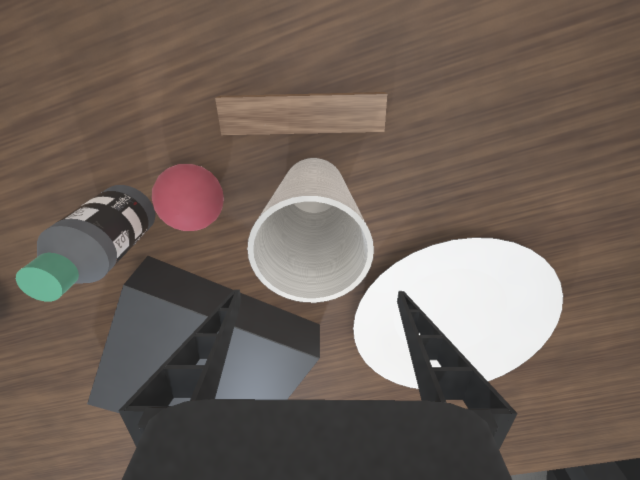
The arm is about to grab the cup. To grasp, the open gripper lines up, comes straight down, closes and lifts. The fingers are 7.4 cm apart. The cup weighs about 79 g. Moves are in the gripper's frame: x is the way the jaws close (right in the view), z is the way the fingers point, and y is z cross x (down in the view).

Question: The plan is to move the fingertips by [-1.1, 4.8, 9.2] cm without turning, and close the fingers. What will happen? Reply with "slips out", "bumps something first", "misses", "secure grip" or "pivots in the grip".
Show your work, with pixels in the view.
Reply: Open fingertips: [257, 266] and [351, 267]
Their height above the table: 7.4 cm
Way in: clear.
The fingers overlap it by 4.0 cm from their tips.
They meet a corner or a slope.
That's too steep for friction to hold.
Answer: slips out
